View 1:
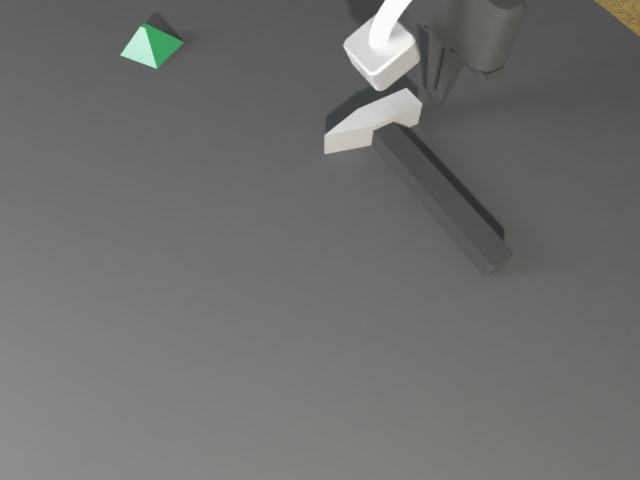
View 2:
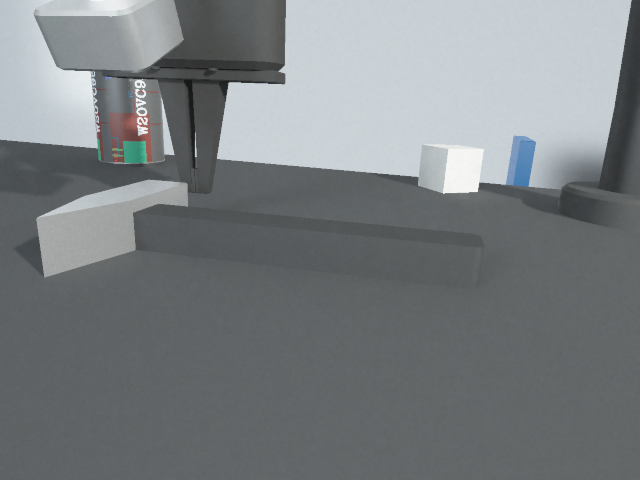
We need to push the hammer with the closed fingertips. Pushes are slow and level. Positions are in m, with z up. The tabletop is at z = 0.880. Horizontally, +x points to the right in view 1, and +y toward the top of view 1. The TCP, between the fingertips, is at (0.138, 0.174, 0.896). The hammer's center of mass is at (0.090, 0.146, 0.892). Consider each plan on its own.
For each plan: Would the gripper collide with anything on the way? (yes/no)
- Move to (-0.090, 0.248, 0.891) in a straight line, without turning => yes
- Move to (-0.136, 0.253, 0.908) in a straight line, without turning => yes
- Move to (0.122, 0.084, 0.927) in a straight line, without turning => no
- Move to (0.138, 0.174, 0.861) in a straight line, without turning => yes
